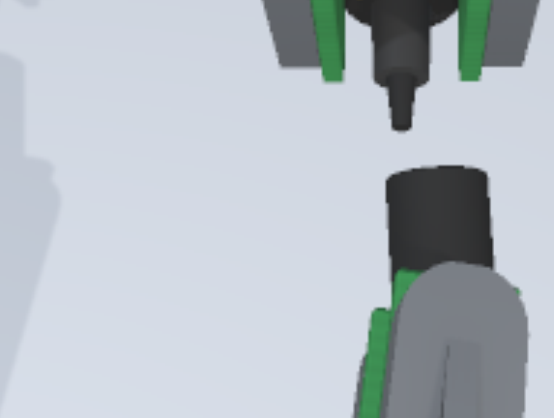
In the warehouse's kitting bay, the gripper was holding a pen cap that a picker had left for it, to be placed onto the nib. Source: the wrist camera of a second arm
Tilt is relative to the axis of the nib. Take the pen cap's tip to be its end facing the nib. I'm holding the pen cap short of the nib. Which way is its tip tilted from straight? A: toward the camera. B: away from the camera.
A
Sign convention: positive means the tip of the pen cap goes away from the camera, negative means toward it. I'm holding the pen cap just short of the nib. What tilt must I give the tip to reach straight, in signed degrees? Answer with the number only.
9
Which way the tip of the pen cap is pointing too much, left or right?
It points too much to the left.
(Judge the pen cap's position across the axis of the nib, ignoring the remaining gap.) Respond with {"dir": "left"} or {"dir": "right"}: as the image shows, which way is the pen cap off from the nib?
{"dir": "right"}
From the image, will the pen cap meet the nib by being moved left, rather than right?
Yes
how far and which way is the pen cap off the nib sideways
3.9 mm right
